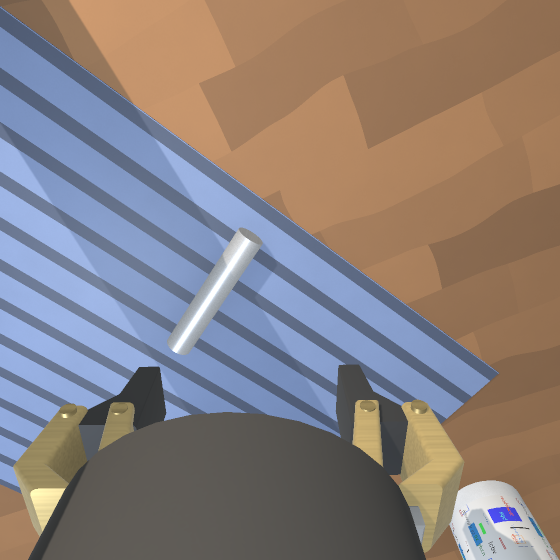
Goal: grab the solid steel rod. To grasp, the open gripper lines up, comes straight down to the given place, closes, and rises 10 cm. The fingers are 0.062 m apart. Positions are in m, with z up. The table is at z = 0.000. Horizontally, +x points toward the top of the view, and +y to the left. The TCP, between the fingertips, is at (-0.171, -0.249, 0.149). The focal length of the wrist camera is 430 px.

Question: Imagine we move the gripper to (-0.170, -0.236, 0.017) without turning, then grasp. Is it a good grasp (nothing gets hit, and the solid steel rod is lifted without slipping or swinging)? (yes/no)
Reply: no

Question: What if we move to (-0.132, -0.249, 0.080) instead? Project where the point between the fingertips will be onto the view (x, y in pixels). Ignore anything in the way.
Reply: (255, 227)

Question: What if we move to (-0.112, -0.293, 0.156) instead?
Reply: (399, 240)

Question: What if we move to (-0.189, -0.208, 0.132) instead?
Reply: (153, 399)

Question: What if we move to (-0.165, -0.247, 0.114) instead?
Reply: (249, 326)

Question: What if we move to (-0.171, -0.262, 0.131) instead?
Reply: (285, 361)

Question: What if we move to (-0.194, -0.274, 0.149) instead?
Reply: (320, 438)

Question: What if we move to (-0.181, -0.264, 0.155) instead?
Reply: (294, 424)

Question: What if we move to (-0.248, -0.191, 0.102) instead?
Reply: (150, 453)
